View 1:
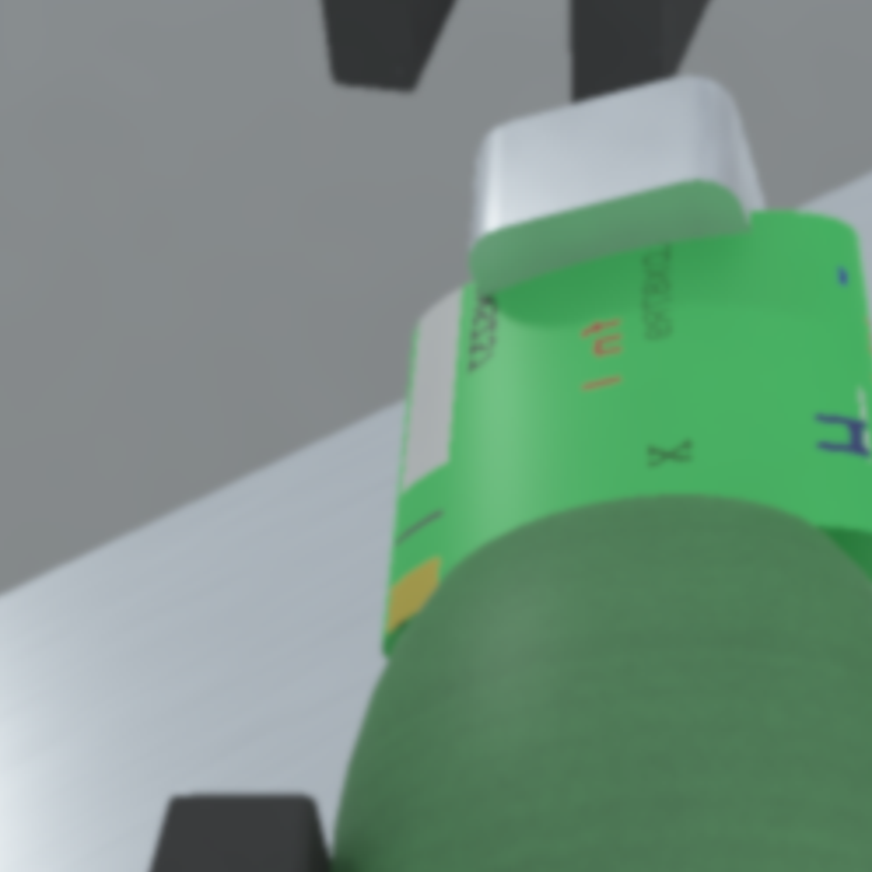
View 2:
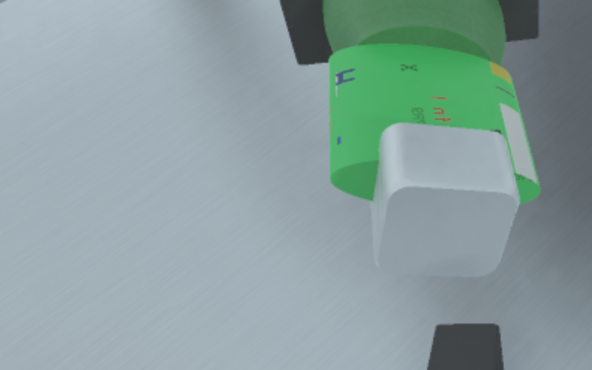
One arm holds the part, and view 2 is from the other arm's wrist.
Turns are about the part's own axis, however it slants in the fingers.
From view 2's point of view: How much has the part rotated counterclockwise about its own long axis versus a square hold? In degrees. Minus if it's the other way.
-16
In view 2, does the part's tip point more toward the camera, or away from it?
Toward
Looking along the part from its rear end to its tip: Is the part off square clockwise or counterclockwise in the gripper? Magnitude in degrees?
Counterclockwise, 16 degrees
